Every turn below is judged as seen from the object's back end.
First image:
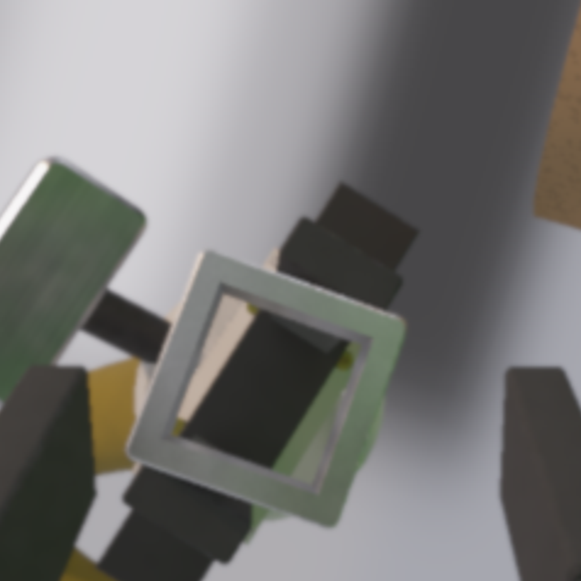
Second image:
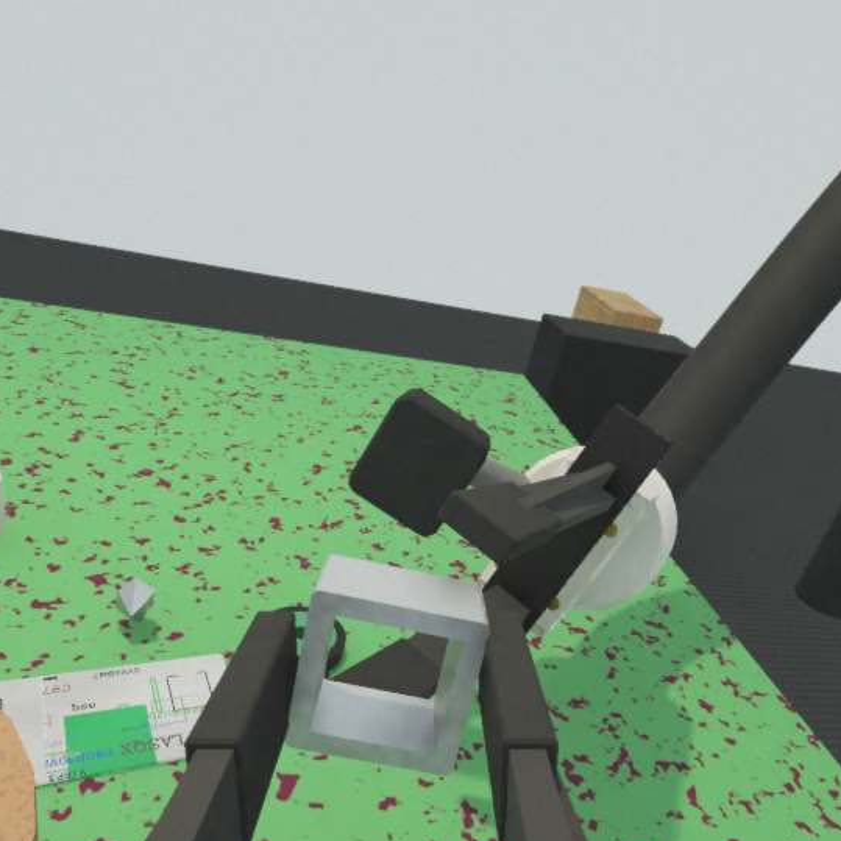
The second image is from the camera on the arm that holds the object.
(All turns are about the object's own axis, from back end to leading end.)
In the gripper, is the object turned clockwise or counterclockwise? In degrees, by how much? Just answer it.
Clockwise, 12°

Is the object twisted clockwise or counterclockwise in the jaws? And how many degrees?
Clockwise, 12°
